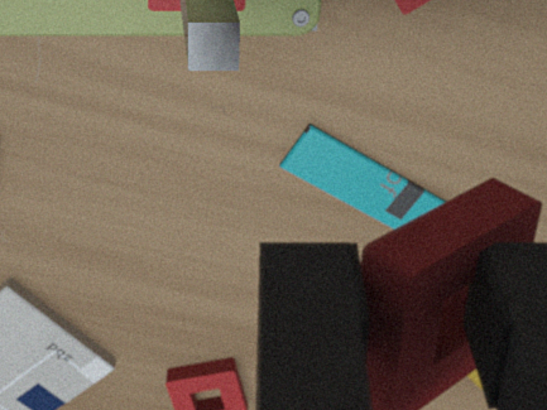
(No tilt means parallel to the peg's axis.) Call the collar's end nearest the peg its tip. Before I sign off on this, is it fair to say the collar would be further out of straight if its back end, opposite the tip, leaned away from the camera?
Yes
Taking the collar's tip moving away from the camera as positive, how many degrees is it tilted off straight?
-13°
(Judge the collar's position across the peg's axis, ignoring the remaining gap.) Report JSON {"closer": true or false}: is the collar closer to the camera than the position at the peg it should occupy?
{"closer": false}
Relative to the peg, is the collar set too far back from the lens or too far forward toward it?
Too far back from the lens, 14 mm.
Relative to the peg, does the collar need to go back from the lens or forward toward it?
Forward toward the lens, 14 mm.
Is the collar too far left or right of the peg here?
right
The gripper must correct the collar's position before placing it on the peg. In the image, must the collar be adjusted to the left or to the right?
To the left
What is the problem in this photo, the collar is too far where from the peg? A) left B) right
B
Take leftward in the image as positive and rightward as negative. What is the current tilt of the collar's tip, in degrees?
30°
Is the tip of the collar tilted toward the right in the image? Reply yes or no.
no
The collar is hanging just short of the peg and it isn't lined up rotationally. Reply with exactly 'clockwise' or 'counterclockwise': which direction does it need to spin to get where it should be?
clockwise
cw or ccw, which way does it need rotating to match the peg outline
cw
